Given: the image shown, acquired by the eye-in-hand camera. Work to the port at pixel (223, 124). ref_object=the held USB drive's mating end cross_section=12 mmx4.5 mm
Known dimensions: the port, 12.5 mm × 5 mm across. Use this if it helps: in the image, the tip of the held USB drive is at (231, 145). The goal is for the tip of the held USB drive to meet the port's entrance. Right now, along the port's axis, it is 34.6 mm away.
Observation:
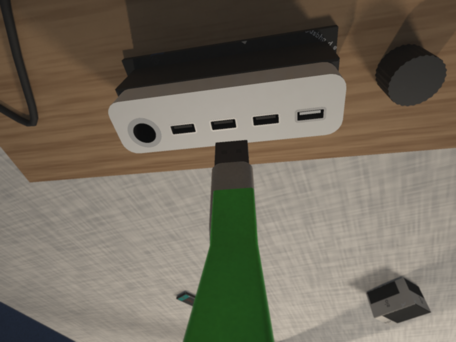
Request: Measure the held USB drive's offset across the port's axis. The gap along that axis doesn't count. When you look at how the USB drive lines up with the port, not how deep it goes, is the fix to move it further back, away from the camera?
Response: Yes

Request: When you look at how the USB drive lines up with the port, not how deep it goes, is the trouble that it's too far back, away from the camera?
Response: No
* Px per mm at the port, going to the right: 2.0
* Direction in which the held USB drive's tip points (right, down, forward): [0.00, -0.76, 0.65]

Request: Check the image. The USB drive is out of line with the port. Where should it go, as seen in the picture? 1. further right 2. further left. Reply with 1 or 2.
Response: 2
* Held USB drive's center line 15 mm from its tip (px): (232, 175)

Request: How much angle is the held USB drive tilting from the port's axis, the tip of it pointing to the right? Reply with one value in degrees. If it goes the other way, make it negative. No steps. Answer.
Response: -5

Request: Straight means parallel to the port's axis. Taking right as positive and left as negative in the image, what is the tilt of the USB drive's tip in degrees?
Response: -5°
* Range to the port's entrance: 13.9 cm
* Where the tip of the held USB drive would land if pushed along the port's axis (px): (236, 104)

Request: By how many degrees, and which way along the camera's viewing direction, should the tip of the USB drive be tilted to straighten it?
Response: 9° away from the camera

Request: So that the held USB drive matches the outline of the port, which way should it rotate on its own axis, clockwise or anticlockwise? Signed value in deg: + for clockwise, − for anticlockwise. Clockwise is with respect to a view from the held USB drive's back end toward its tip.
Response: -3
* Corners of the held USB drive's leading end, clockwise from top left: (215, 142), (247, 139), (248, 147), (217, 150)
